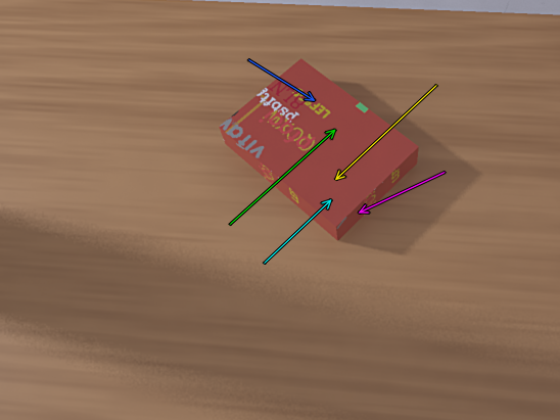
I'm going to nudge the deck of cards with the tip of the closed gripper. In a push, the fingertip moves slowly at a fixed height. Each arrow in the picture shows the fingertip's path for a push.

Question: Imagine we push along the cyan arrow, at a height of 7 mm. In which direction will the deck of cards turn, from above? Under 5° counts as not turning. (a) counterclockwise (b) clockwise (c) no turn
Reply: a
